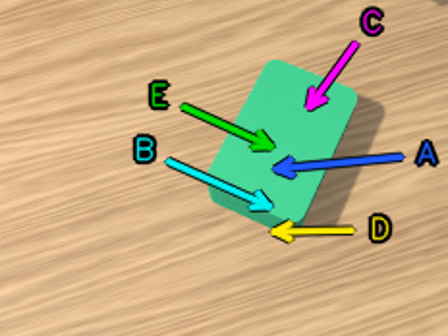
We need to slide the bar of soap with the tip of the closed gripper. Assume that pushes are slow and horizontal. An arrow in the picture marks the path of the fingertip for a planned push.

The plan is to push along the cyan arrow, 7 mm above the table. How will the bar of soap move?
It slides, and turns counterclockwise by about 35° (seen from above).
